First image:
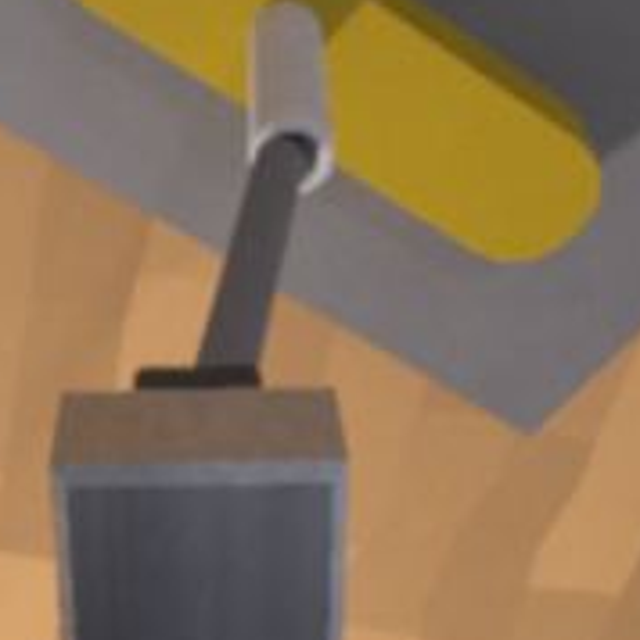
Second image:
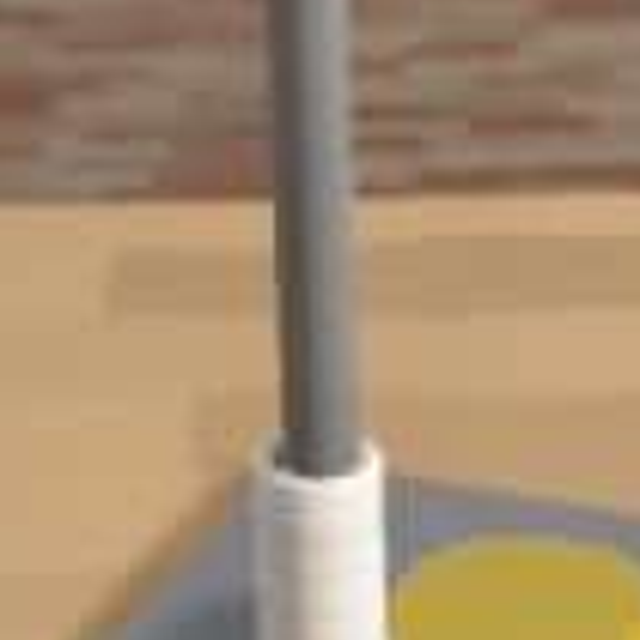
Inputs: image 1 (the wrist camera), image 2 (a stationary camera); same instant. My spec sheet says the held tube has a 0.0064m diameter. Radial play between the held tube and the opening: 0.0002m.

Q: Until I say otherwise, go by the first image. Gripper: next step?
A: Swing the held tube's back end 8 degrees right and 2 degrees away from the camera, pivoting on its leading end. Move the held tube 2 mm right. Then push it straight in.
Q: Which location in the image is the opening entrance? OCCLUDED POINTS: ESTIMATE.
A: (292, 158)
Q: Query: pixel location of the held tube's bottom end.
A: (279, 162)
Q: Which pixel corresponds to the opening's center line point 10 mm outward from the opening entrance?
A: (294, 198)
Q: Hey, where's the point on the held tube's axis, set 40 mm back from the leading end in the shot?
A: (234, 337)
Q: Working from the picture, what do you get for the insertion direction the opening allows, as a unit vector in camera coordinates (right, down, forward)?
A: [0.02, -0.60, 0.80]
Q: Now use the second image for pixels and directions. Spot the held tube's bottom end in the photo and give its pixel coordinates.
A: (322, 456)
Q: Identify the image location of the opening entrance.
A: (315, 454)
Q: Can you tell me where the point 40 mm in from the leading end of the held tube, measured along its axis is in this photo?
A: (306, 39)
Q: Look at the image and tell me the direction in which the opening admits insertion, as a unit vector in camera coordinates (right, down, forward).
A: [0.06, 0.92, 0.39]
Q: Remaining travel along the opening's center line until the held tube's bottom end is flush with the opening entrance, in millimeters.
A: 1 mm
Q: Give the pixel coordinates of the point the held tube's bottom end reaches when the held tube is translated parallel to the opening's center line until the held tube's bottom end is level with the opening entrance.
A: (322, 462)
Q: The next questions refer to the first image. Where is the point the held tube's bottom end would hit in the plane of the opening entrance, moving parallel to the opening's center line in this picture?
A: (279, 159)
